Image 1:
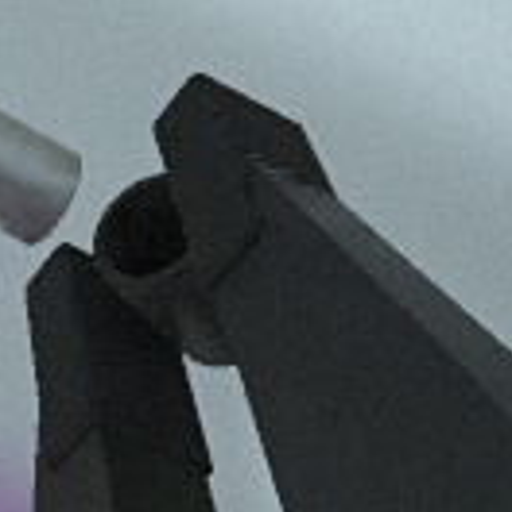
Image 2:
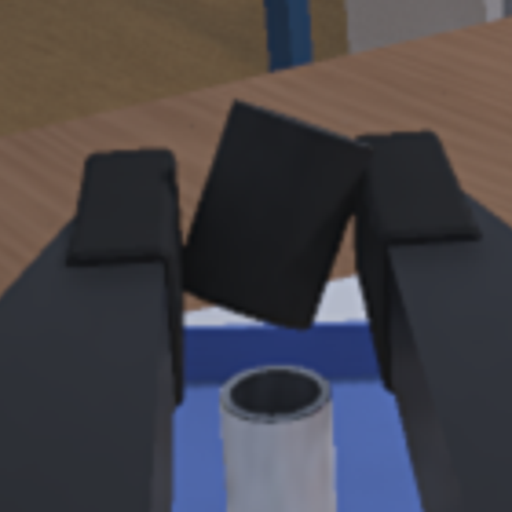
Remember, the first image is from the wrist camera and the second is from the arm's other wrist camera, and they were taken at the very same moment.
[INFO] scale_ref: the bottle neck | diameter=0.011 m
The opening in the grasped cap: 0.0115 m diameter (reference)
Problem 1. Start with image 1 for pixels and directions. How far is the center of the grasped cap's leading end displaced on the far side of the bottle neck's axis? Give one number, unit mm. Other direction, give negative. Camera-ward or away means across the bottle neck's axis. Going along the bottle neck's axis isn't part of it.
-1.9

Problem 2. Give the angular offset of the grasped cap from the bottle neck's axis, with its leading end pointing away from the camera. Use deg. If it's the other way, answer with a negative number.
-26

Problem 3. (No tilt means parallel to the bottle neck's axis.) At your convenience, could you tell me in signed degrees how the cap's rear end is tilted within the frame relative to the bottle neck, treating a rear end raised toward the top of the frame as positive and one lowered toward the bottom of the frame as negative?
-12°

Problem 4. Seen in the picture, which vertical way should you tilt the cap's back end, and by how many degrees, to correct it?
Up, 12°
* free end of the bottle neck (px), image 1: (53, 199)
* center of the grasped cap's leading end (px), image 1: (150, 228)
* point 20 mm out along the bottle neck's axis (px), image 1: (211, 284)
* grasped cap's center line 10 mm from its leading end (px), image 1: (194, 274)
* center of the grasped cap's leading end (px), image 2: (241, 305)
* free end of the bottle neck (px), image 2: (275, 392)
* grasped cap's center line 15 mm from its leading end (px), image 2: (293, 155)
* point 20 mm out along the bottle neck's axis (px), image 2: (265, 205)
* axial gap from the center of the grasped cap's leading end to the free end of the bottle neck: 10.1 mm
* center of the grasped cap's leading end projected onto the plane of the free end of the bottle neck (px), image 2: (247, 397)
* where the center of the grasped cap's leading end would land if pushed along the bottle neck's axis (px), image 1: (68, 184)

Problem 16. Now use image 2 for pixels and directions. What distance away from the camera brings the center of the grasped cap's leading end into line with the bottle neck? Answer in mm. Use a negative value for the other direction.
0.7
